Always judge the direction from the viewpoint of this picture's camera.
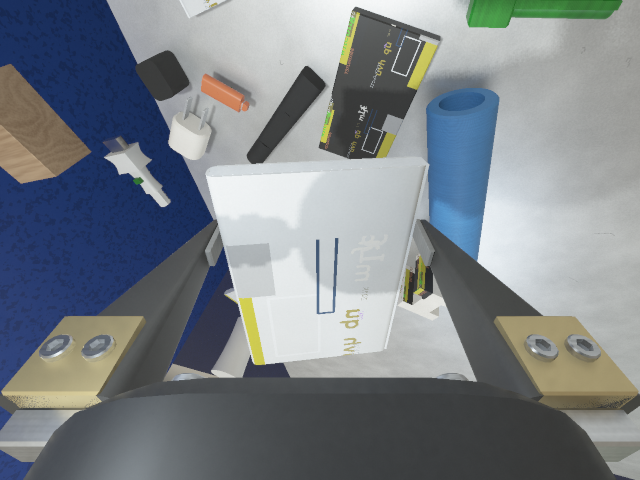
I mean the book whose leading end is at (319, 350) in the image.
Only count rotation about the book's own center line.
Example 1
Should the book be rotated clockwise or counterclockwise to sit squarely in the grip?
Clockwise
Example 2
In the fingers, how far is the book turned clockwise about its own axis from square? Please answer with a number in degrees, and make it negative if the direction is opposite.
-7
